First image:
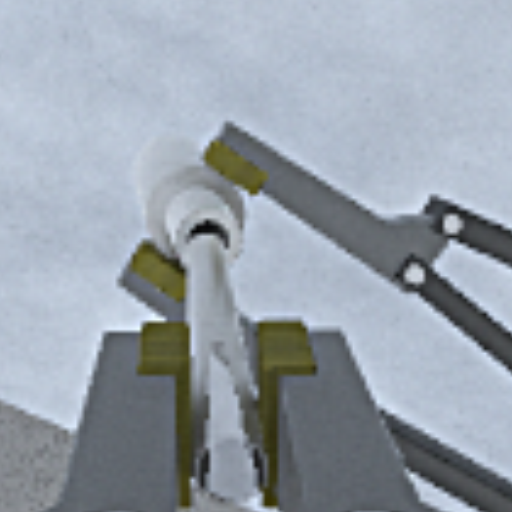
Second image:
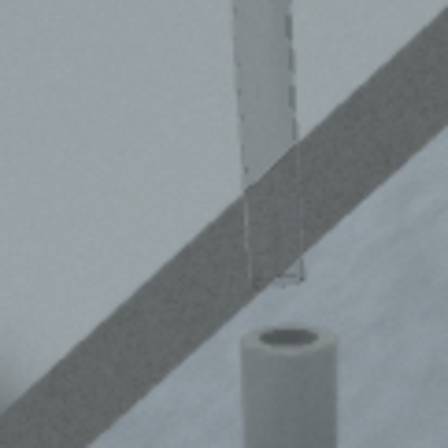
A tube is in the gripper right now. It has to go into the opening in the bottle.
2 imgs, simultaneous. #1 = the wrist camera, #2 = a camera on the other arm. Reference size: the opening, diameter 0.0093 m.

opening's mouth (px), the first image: x=208, y=240
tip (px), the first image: x=205, y=252
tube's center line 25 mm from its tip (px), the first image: x=208, y=275
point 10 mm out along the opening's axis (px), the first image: x=212, y=248
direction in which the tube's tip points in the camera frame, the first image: [0.01, -0.17, 0.98]
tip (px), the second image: x=277, y=281
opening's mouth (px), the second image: x=288, y=337
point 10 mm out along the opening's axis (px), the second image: x=287, y=273
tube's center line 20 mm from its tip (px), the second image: x=268, y=144
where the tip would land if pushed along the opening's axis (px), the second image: x=278, y=336
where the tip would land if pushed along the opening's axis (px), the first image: x=202, y=245
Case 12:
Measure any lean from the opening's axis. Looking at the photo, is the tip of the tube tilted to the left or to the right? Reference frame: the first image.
To the right.
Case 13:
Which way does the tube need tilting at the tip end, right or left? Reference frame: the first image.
Left
